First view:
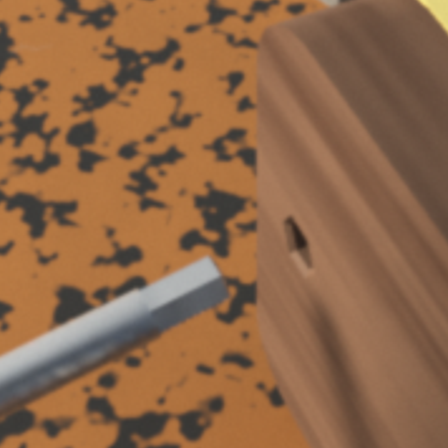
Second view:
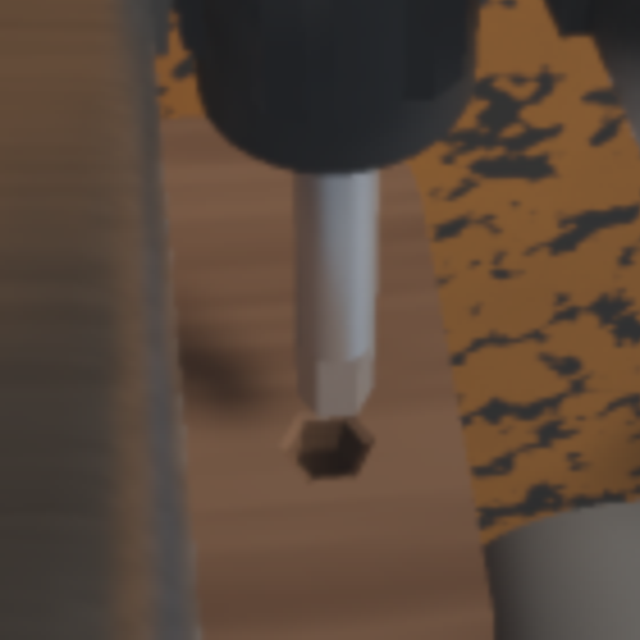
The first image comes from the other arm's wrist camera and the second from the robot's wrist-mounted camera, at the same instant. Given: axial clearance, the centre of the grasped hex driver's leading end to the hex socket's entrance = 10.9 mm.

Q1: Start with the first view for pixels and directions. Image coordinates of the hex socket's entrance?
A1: [298, 247]
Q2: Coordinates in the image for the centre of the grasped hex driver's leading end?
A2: [220, 277]
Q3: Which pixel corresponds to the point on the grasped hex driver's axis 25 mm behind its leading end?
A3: [37, 369]
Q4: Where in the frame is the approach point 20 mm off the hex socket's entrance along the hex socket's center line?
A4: [152, 301]
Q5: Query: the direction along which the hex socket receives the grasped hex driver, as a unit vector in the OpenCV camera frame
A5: [0.89, -0.35, 0.28]
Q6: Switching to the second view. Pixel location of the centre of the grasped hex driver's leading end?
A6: [334, 393]
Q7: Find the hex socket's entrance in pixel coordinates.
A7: [327, 444]
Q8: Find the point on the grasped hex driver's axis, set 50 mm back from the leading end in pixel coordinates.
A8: [335, 25]
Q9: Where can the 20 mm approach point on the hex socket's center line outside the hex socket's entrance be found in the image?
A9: [342, 349]
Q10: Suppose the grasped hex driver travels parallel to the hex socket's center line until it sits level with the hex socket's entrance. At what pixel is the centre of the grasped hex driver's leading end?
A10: [326, 442]
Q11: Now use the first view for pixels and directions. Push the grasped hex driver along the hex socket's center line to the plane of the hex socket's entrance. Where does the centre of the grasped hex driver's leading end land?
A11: [298, 248]
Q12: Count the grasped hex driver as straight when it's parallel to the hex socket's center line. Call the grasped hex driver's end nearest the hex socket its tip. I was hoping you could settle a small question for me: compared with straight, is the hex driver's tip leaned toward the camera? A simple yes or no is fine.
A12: Yes
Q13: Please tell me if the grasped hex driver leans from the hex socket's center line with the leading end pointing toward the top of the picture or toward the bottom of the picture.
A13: up
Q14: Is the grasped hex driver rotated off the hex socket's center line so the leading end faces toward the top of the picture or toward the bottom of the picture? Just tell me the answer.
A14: up
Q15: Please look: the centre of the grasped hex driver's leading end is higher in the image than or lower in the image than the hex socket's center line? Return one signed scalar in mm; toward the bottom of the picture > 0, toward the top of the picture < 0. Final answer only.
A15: 0
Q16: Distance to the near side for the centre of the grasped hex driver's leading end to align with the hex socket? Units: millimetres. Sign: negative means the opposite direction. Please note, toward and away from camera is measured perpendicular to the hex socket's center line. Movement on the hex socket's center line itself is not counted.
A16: 0
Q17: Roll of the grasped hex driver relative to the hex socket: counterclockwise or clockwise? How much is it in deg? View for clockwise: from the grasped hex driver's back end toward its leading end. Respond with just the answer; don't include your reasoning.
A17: clockwise, 2 deg
